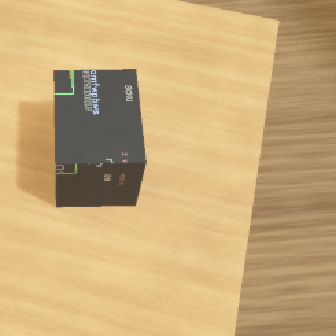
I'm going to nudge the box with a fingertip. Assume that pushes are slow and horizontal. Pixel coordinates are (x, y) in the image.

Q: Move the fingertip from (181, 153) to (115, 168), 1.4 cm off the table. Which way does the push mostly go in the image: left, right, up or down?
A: left

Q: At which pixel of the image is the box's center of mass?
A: (95, 139)

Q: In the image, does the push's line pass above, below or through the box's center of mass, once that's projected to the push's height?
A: Below it

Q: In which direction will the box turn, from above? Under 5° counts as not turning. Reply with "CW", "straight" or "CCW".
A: CW
